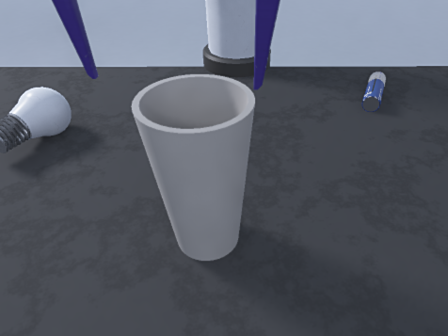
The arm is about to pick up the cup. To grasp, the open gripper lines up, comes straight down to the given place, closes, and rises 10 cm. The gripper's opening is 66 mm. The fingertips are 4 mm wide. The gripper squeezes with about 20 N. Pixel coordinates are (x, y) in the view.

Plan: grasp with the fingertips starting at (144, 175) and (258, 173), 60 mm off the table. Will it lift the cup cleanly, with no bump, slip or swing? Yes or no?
Yes
